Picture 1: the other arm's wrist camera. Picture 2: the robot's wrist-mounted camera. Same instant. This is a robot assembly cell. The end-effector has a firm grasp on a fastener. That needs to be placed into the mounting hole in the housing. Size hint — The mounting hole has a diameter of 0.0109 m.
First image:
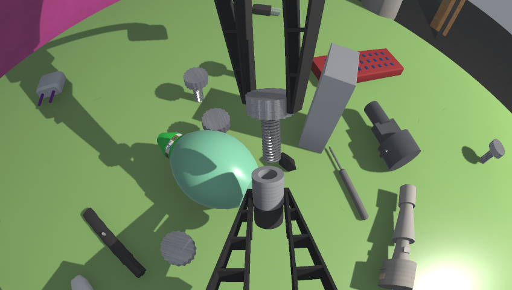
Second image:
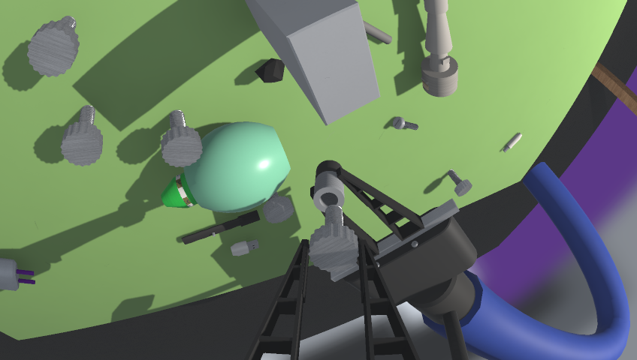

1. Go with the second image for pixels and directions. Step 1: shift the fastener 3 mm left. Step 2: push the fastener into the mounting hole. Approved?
Yes. It's already straight, so go ahead.
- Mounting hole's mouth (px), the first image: (267, 174)
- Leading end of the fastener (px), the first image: (271, 158)
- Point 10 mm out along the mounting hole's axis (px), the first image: (267, 158)
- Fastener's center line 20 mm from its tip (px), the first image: (270, 123)
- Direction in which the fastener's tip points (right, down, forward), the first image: [0.05, 0.90, 0.44]
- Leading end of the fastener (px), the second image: (334, 211)
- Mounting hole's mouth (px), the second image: (328, 200)
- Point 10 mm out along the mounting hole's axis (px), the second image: (328, 210)
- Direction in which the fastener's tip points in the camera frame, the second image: [0.04, -0.51, 0.86]
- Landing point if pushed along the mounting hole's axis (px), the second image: (334, 200)
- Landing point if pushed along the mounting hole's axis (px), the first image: (272, 175)
